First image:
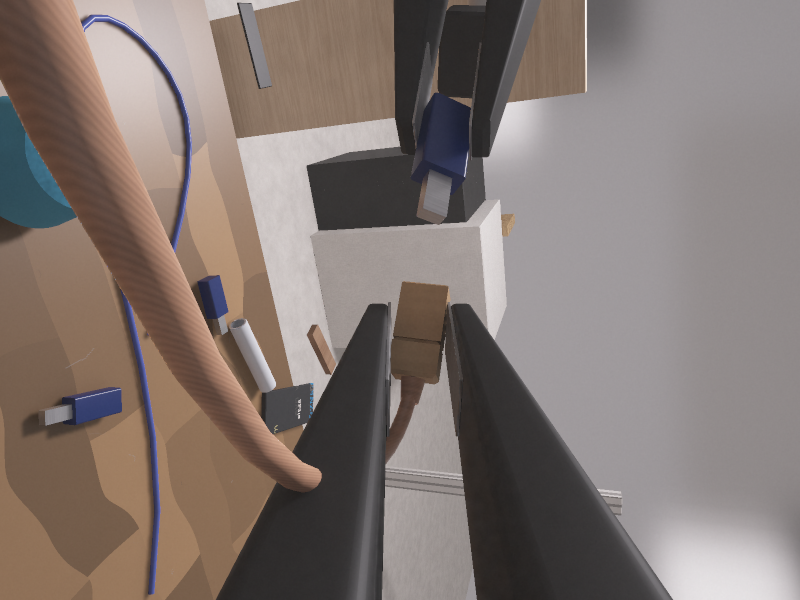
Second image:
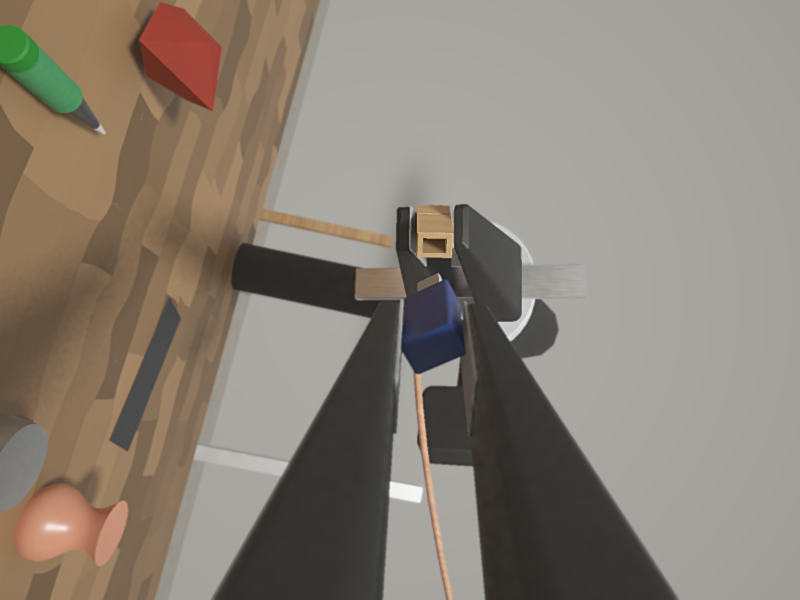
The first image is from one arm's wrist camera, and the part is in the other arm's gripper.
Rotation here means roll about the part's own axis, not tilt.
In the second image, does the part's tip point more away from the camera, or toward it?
away
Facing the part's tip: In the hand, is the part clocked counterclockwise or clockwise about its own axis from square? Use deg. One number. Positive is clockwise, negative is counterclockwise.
29
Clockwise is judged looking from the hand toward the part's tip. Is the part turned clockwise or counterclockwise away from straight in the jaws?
counterclockwise
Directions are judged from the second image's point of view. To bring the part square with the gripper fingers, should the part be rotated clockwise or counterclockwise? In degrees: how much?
clockwise, 29°
